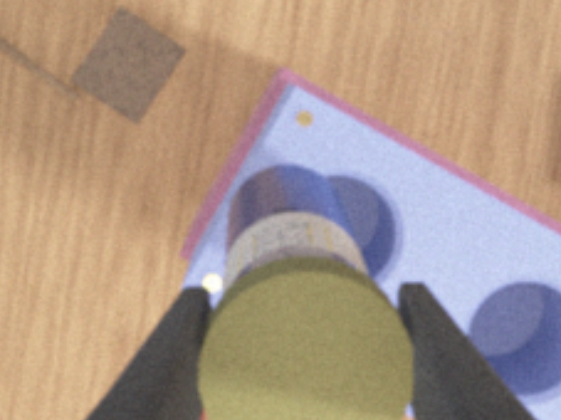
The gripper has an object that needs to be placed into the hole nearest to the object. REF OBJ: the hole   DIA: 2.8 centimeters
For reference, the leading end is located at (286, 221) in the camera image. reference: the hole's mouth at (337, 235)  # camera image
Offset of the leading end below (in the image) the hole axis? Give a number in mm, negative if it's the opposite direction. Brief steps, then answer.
Leading end at (286, 221), hole at (337, 235)
Gap along the axis ≈ 10.9 mm
Pushed straight in, it lands at (285, 214)
Its miss has a component of 21.0 px up in the image
Scale that way ≈ 4.23 px/mm
Offset = 21.0 / 4.23 = 5.0 mm
So: -5.0

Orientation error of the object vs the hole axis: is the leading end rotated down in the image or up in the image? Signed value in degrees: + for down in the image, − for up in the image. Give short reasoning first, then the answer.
Leading end at (286, 221)
50 mm back along its center line: (296, 293)
If it were straight, that would be at (294, 261)
The difference has a component of 32.7 px down in the image
At about 5.49 px/mm, that's 32.7 / 5.49 = 6.0 mm
Its tail end leans asin(6.0 / 50) = 7° that way, so its leading end points up in the image
So: -7

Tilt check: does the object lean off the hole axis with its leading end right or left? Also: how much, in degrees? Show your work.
Leading end at (286, 221)
50 mm back along its center line: (296, 293)
If it were straight, that would be at (294, 261)
The difference has a component of 2.1 px right
At about 5.56 px/mm, that's 2.1 / 5.56 = 0.4 mm
Its tail end leans asin(0.4 / 50) = 0° that way
So: 0°
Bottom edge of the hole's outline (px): (337, 293)
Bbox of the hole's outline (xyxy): [278, 176, 396, 293]
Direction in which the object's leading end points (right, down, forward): [-0.03, -0.21, 0.98]
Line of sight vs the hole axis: 10°
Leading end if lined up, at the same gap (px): (341, 242)
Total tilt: 7°
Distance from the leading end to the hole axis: 13.2 mm
